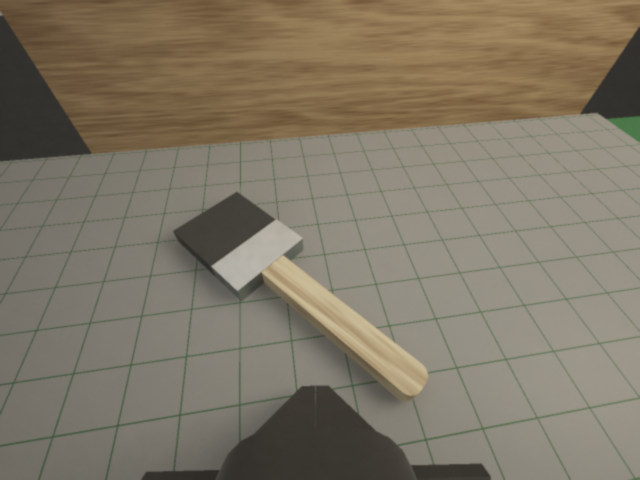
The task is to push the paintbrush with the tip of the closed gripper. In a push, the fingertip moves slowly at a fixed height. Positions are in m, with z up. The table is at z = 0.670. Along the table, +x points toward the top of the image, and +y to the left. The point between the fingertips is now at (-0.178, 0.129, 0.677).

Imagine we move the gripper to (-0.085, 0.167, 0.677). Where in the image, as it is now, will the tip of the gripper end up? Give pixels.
(260, 245)

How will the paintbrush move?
It slides along with almost no turn.
